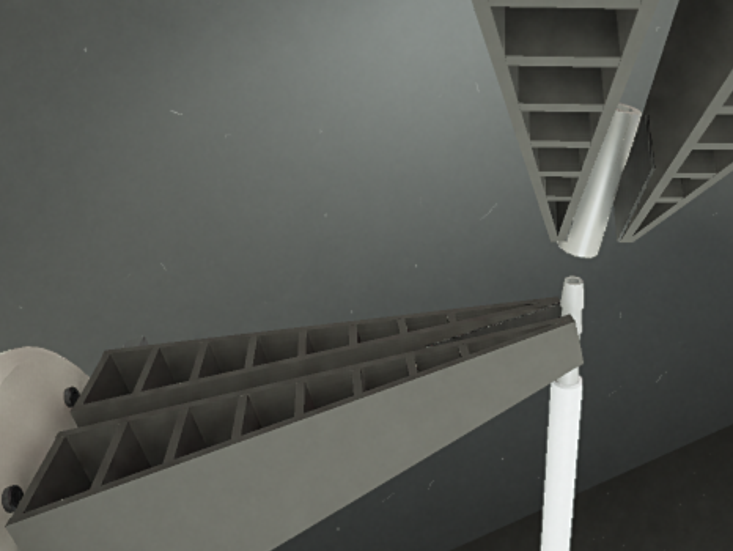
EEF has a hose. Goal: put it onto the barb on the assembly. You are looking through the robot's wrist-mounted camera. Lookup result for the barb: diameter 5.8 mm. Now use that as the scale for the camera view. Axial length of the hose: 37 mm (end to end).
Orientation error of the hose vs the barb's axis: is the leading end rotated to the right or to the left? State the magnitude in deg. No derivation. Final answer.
left, 11.7°
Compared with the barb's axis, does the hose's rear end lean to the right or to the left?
right
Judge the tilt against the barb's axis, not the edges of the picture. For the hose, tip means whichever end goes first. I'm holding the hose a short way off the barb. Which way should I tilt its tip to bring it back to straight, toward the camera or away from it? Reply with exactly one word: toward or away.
away
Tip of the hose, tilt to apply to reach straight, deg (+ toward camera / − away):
-2.5°
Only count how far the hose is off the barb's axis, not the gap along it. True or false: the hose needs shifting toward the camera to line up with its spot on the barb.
True
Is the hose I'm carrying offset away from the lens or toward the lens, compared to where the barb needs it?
It's offset away from the lens.
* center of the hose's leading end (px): (576, 248)
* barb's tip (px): (573, 280)
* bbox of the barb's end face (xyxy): [564, 276, 582, 285]
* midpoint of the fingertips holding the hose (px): (590, 218)
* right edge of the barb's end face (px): (582, 281)
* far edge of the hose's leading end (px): (577, 240)
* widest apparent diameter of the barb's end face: 18 px
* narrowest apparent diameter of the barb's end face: 9 px
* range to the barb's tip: 16.8 cm
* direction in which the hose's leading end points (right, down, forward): [-0.22, 0.91, 0.35]
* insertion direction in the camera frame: [-0.02, 0.93, 0.37]
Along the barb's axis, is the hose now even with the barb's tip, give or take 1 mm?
no
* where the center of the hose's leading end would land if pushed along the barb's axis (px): (575, 271)
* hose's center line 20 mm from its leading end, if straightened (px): (582, 172)
